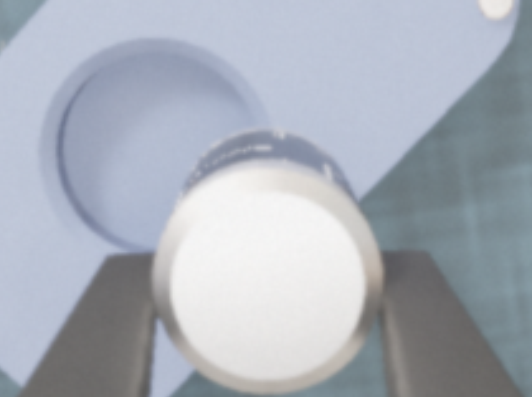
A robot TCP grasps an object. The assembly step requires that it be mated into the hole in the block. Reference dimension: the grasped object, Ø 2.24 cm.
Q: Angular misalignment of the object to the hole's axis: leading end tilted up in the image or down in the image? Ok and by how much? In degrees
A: 1° down

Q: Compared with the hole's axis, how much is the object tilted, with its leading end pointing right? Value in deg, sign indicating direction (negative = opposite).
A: -1

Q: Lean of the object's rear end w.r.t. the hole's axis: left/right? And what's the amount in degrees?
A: 1° right

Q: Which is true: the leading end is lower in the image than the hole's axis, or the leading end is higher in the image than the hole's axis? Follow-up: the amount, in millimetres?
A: 6.1 mm lower

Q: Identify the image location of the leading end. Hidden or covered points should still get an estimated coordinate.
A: [266, 212]

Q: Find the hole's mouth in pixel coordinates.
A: [157, 158]

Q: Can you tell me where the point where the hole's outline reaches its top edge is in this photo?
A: [154, 53]

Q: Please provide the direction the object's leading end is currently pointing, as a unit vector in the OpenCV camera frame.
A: [-0.02, -0.25, 0.97]

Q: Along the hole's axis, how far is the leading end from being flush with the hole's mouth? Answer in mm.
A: Unclear when looking along the axis: roughly 0 to 19 mm. A look from the side would settle it.

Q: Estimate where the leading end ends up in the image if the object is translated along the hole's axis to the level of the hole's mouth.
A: [267, 204]

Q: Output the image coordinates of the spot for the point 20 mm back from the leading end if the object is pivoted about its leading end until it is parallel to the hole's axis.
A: [264, 242]
